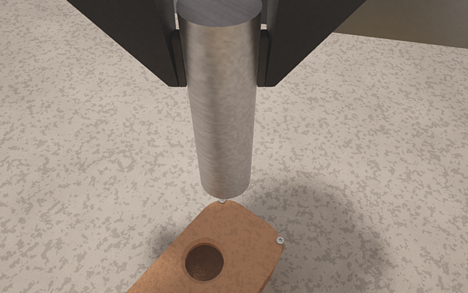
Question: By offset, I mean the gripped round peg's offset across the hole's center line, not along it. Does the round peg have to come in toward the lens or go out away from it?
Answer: in
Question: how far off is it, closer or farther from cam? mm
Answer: farther, 5 mm
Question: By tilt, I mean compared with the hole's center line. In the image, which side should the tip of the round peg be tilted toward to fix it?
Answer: Left
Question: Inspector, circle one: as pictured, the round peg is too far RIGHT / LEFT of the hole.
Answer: Right
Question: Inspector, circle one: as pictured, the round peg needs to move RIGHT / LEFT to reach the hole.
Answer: Left
